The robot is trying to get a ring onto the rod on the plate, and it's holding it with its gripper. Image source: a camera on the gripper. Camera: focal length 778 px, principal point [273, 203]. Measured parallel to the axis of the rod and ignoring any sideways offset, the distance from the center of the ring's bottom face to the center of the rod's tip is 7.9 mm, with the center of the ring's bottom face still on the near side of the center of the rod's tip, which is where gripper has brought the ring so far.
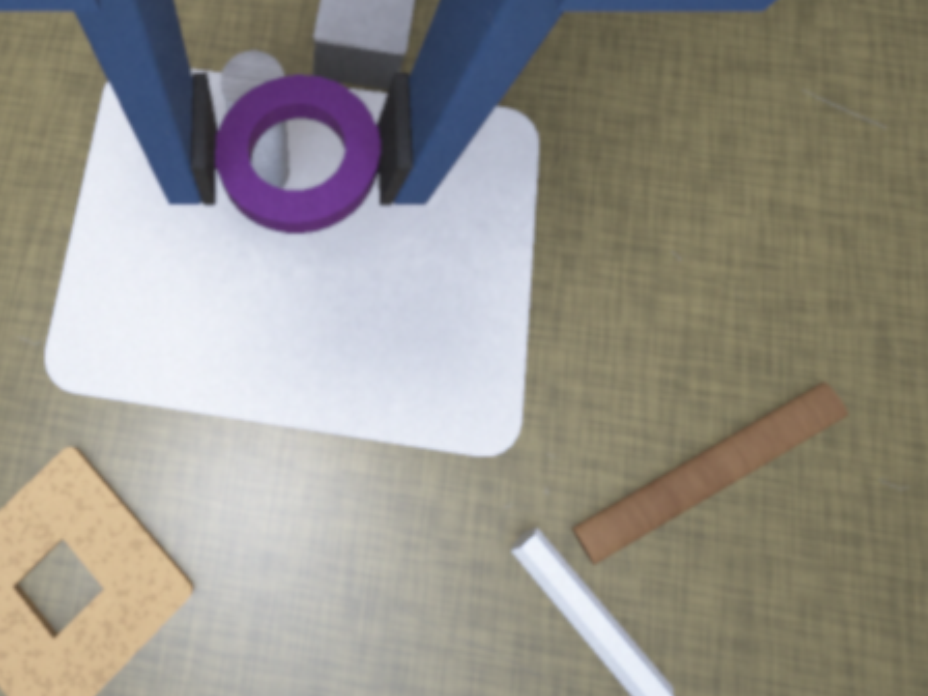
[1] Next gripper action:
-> Tilt the ring's rear end 3° right and 8° towards the camera, pivoting on its lower end. Move the ring 7 mm left and 21 mm away from the camera. Then guide it straight on.

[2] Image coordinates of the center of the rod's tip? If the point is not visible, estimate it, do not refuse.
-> [252, 80]

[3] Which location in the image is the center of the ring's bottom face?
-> [298, 160]

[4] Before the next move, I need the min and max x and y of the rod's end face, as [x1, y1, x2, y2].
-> [220, 51, 284, 109]

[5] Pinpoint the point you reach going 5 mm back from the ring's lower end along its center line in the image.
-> [296, 147]

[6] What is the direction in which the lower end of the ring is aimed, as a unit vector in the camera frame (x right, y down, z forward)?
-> [0.10, 0.40, 0.91]

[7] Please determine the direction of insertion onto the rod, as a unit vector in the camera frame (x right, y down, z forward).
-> [0.04, 0.27, 0.96]

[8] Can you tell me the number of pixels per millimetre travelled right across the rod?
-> 4.9

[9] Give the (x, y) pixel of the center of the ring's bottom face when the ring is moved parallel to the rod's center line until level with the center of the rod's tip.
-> [298, 173]

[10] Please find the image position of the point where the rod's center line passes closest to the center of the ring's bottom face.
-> [249, 62]
